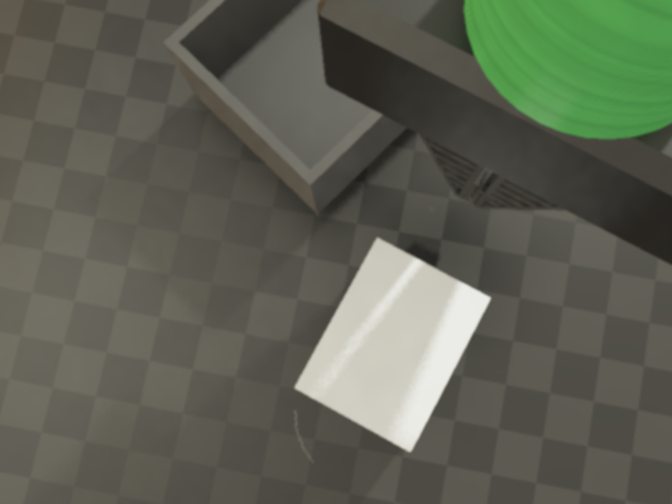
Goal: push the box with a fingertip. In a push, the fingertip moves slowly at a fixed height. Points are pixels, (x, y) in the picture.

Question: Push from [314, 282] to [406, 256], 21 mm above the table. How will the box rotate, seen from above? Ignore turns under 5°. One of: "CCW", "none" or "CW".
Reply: CW
